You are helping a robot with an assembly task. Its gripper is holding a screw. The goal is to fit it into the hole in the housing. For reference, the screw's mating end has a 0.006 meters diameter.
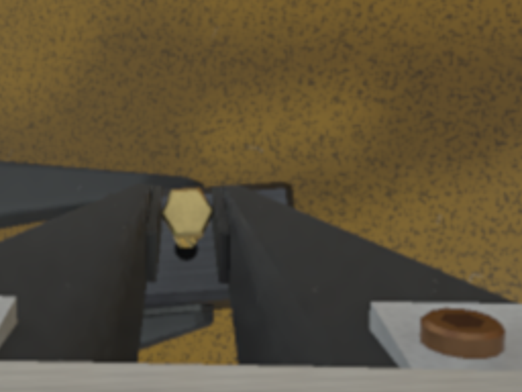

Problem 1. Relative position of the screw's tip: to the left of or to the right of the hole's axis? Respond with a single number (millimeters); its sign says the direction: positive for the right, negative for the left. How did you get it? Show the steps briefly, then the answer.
Leading end at [186, 235], hole at [186, 248]
Gap along the axis ≈ 14.6 mm
Pushed straight in, it lands at [186, 243]
Its miss has a component of 0.3 px to the right
Scale that way ≈ 3.9 px/mm
Offset = 0.3 / 3.9 = 0.1 mm
=> +0.1

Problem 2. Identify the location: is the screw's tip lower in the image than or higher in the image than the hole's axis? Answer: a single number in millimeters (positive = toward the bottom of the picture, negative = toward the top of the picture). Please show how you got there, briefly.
Leading end at [186, 235], hole at [186, 248]
Gap along the axis ≈ 14.6 mm
Pushed straight in, it lands at [186, 243]
Its miss has a component of 5.5 px toward the top of the picture
Scale that way ≈ 3.89 px/mm
Offset = 5.5 / 3.89 = 1.4 mm
=> -1.4
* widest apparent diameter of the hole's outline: 24 px
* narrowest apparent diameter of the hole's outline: 24 px
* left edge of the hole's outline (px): [174, 248]
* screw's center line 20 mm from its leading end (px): [187, 223]
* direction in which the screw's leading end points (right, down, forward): [0.04, 0.22, 0.97]
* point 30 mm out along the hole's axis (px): [186, 232]
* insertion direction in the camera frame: [0.04, 0.22, 0.97]
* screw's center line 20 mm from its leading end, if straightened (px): [187, 223]
